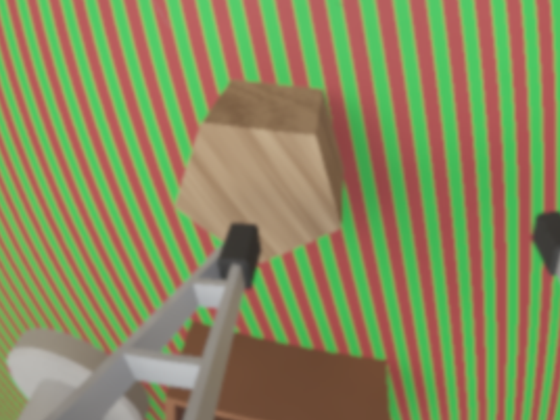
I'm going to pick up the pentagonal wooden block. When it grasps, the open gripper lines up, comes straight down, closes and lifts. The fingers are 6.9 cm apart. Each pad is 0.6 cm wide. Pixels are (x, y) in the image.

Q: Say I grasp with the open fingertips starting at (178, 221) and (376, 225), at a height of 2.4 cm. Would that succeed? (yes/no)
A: no
